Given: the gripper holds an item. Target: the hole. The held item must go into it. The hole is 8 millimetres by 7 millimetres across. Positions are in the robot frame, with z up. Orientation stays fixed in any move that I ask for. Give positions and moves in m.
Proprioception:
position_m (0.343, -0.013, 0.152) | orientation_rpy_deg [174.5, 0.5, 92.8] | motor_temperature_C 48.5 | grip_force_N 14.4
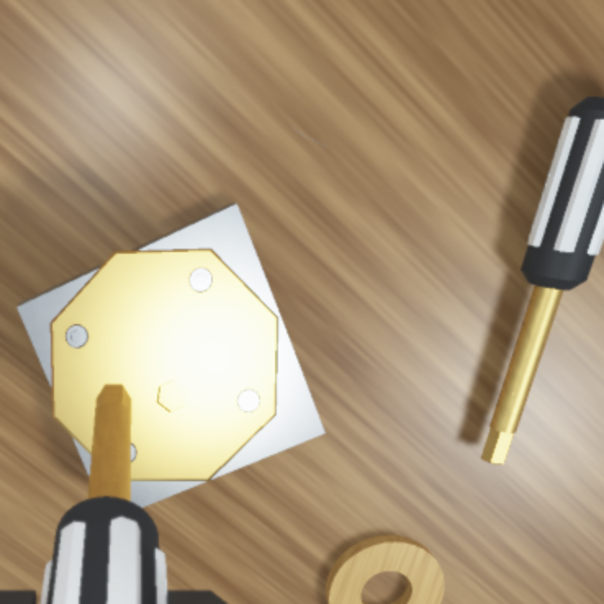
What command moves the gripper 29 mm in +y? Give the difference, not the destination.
(0.000, 0.029, 0.000)

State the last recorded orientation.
[174.5, 0.5, 92.8]
